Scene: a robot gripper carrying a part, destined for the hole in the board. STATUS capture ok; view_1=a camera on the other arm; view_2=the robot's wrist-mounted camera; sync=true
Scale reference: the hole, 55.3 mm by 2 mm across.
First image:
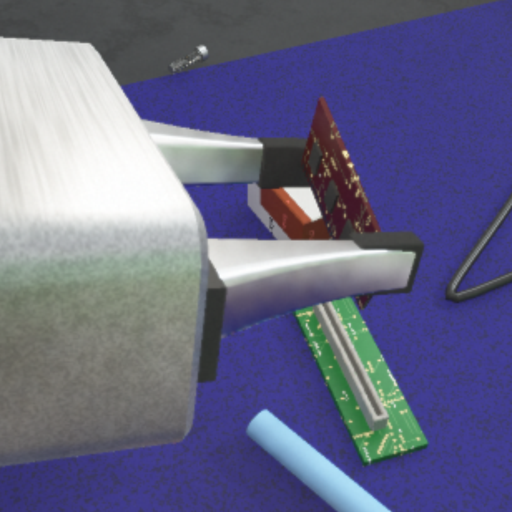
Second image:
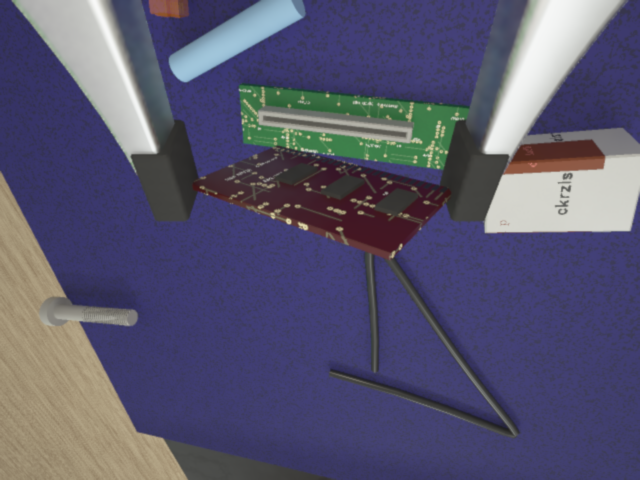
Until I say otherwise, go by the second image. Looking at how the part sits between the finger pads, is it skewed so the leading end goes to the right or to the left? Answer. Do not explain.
Right
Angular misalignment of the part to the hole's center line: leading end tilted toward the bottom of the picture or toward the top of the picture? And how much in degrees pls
2 deg down
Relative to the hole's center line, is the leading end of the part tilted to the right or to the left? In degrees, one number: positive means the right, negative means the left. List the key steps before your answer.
Leading end at [356, 167]
30 mm back along its center line: [288, 207]
If it were straight, that would be at [329, 221]
The difference has a component of 43.8 px to the left
At about 4.42 px/mm, that's 43.8 / 4.42 = 9.9 mm
Its rear end leans asin(9.9 / 30) = 19° that way, so its leading end points to the right
So: +19
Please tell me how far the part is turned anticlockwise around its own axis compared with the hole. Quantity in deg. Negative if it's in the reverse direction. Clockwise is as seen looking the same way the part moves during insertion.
+2
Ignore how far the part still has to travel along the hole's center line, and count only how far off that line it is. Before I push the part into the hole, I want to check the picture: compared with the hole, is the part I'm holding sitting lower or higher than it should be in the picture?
higher
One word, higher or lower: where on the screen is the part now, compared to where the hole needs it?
higher
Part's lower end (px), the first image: [331, 235]
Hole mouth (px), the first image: [349, 353]
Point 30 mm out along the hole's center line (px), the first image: [360, 298]
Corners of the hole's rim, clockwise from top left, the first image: [320, 299], [324, 298], [382, 413], [376, 414]
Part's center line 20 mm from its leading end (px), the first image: [344, 203]
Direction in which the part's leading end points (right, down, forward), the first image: [-0.11, 0.29, 0.95]
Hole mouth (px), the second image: [331, 126]
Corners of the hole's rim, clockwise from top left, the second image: [263, 115], [405, 132], [404, 137], [263, 120]
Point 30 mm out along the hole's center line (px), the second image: [308, 156]
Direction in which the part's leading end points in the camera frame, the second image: [0.57, -0.43, 0.71]
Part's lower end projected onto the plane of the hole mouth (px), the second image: [379, 118]
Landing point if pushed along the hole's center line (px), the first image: [319, 320]
